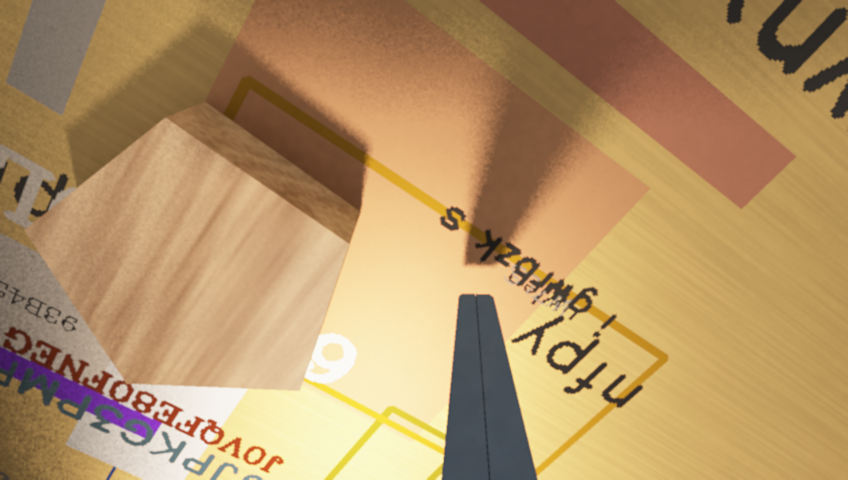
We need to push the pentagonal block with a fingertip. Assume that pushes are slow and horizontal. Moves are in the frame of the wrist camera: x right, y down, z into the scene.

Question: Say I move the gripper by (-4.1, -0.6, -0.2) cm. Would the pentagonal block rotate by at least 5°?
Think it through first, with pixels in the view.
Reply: The push goes from (474, 300) to (291, 274).
In the view, it goes mostly left.
The center of mass is at (211, 264).
The push's line passes through the center of mass.
Pushing left, through the center of mass, slides it with almost no turn.
Answer: No

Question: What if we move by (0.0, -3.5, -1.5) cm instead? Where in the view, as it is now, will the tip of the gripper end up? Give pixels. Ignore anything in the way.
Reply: (482, 130)
